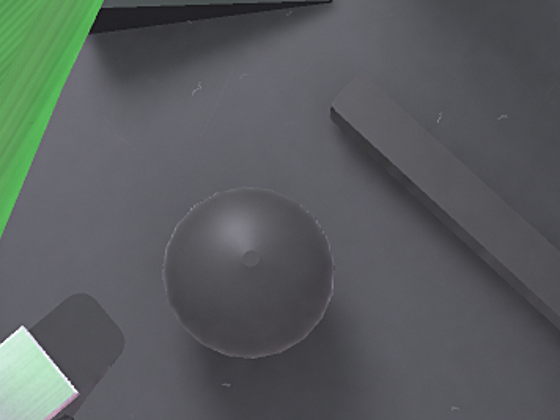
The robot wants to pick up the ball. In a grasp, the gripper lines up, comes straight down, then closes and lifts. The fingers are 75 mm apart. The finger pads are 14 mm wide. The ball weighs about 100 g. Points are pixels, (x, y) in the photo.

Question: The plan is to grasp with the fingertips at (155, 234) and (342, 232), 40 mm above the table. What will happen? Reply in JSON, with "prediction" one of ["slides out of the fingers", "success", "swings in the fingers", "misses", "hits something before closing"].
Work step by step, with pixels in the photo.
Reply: Way in: clear.
The fingers overlap it by 27 mm from their tips.
Width at the pads: 64 mm
Once gripped, the pads press on it about 15° from head-on.
Weight: about 100 g
Center of mass: (248, 272), 15 mm horizontally from the middle of where it's gripped
The pads can hold that.
Answer: {"prediction": "success"}
